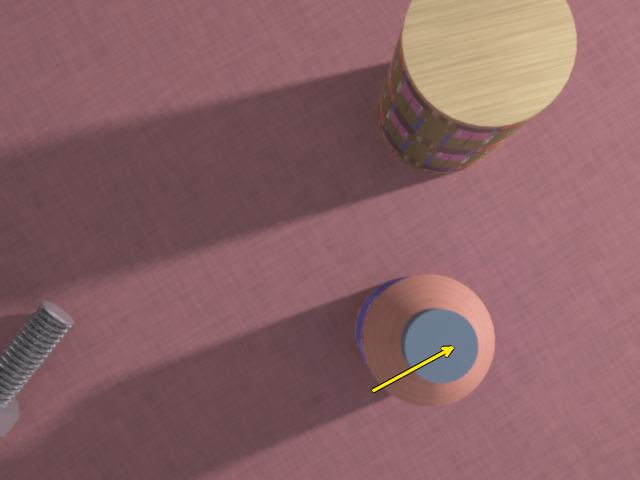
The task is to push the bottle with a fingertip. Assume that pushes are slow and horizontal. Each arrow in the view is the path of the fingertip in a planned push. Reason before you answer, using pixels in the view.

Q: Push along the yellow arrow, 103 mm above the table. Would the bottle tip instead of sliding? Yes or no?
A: Center of mass: (419, 335)
Path: (373, 390) to (451, 348)
The push is 103 mm up, and the edge of the base is 28 mm past the center of mass.
Tipping takes table friction over about 0.3, and most tables have more.
Answer: Yes
